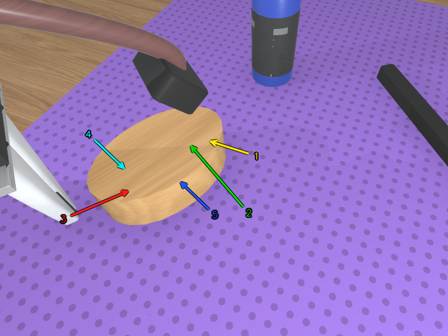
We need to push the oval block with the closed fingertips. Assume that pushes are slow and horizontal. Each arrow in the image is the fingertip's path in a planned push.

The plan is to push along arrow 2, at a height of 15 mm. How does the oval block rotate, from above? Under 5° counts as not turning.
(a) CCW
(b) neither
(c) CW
a
